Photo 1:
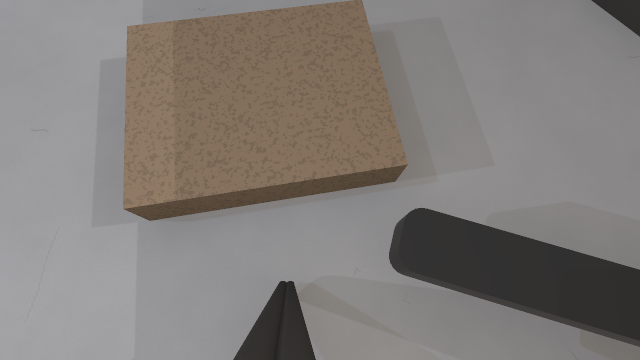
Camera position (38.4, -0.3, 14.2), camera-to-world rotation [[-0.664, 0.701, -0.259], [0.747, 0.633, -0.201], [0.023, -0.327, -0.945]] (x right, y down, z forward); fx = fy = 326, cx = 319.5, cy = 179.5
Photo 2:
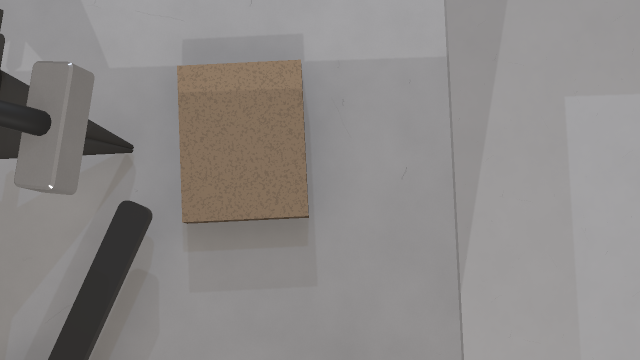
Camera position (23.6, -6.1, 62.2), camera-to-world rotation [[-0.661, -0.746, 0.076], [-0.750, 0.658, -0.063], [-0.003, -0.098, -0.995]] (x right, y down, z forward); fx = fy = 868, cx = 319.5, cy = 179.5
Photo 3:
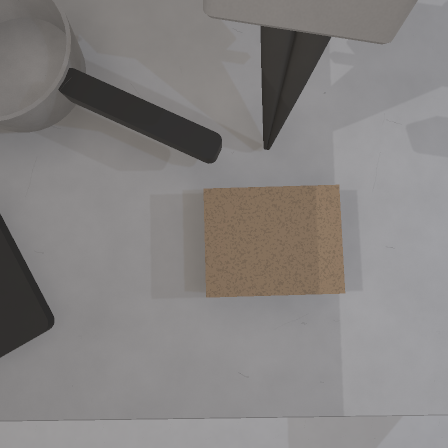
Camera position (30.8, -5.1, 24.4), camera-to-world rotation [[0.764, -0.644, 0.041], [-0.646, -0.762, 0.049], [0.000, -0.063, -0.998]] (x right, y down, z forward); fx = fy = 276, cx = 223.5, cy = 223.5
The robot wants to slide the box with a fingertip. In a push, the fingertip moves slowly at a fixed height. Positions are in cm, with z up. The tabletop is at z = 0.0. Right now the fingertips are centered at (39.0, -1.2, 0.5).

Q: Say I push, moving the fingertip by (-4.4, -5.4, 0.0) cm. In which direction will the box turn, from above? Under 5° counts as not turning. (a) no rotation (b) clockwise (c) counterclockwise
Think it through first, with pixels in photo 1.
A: The push goes from (287, 289) to (268, 134).
In photo 1, it goes mostly up.
The center of mass is at (261, 104). Projected to the push's height, it's at (263, 111).
The push's line passes through the center of mass.
Pushing up, through the center of mass, slides it with almost no turn.
Answer: a
